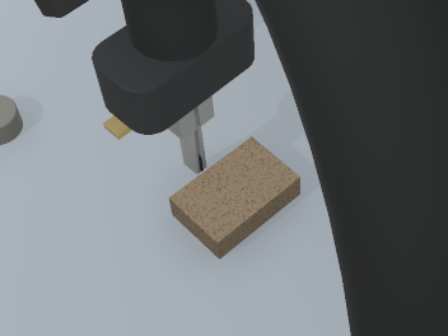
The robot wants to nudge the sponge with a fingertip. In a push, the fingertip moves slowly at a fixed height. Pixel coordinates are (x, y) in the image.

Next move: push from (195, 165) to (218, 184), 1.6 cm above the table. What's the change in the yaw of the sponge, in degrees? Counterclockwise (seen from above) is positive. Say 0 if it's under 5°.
0
